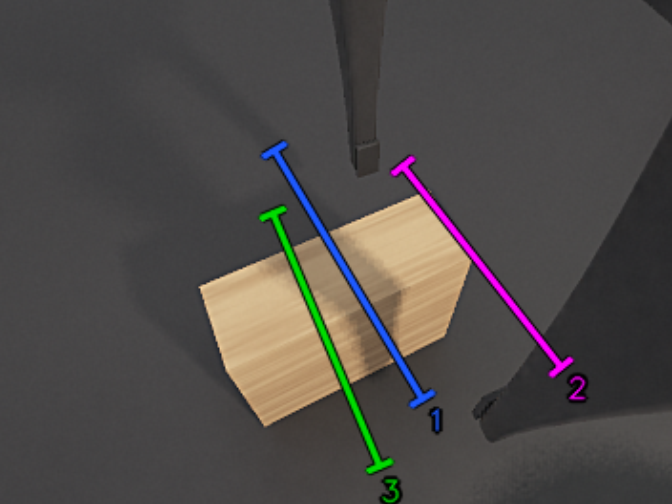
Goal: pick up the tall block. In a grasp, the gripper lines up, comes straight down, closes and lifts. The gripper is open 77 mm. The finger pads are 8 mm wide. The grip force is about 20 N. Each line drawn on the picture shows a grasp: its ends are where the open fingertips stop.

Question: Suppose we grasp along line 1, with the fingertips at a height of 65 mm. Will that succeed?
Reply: No.
